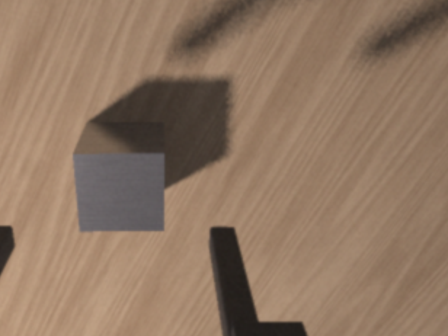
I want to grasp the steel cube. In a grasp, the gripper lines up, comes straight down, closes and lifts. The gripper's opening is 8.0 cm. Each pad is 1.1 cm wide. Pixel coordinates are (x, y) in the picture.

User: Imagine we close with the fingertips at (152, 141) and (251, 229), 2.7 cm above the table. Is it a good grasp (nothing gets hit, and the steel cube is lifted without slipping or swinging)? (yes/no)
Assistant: no
